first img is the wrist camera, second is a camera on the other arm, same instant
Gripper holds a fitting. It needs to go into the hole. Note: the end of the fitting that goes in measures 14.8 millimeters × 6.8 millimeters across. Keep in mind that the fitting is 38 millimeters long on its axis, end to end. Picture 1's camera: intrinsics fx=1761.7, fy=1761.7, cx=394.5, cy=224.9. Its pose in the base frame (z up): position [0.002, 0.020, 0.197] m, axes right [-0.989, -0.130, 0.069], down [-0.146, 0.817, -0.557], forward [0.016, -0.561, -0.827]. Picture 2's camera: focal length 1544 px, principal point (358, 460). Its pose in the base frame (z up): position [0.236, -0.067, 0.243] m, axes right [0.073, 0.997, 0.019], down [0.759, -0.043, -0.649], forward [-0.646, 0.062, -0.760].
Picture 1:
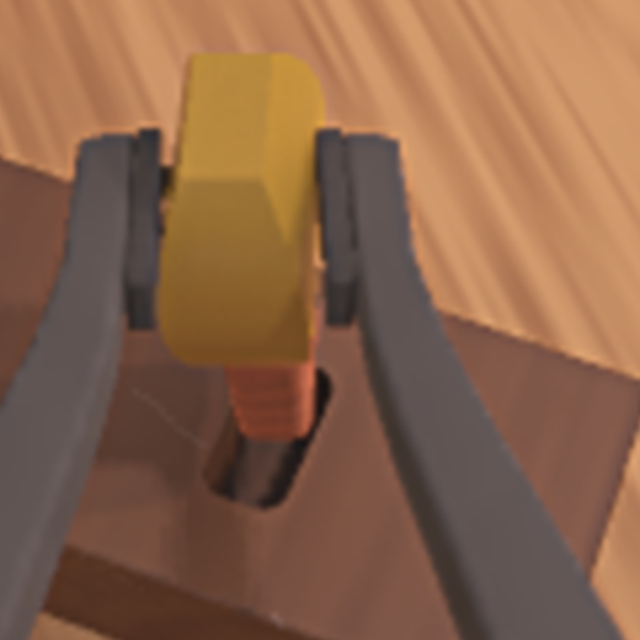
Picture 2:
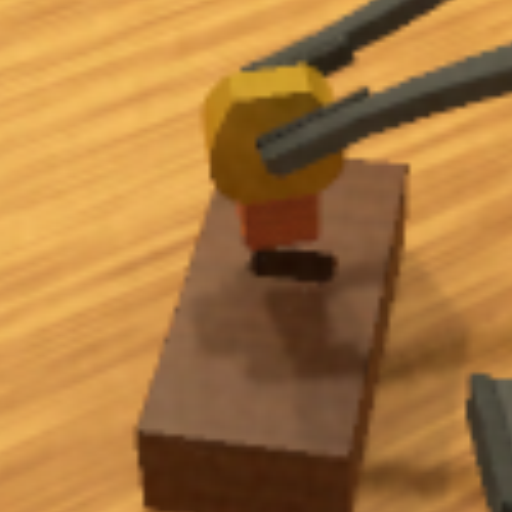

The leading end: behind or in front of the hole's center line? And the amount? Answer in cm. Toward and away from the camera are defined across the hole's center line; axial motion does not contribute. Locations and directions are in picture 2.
Behind, 0.05 cm
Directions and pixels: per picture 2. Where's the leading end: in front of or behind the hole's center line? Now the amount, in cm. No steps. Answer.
Behind, 0.05 cm
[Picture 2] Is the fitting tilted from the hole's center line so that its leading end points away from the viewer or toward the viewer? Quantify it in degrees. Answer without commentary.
Away, 8 degrees
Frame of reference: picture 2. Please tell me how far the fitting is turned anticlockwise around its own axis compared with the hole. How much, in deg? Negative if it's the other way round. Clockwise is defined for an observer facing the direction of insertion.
19
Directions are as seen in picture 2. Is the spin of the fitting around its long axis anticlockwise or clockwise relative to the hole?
Anticlockwise
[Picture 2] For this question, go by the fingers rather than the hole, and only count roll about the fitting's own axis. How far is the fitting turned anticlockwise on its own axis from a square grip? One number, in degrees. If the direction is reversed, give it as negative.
-5
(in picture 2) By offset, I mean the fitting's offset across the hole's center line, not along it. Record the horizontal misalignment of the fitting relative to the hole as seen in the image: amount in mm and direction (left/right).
2.1 mm left
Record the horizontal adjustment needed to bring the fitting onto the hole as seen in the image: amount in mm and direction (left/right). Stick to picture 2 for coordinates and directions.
2.1 mm right
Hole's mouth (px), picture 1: (269, 430)
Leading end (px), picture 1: (279, 374)
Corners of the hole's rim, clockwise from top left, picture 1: (261, 347), (341, 375), (278, 518), (194, 487)
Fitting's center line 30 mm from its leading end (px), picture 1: (239, 178)
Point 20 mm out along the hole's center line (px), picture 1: (272, 326)
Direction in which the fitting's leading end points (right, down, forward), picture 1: [0.06, 0.60, 0.80]
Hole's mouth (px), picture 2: (293, 264)
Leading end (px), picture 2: (281, 233)
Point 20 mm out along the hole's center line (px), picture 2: (291, 182)
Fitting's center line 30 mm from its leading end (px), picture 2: (271, 117)
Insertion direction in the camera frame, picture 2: [-0.02, 0.65, 0.76]
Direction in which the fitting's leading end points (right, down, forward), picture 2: [0.01, 0.54, 0.84]
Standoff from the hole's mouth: 0.76 cm
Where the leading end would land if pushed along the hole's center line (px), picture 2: (281, 262)
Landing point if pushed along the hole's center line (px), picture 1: (278, 412)
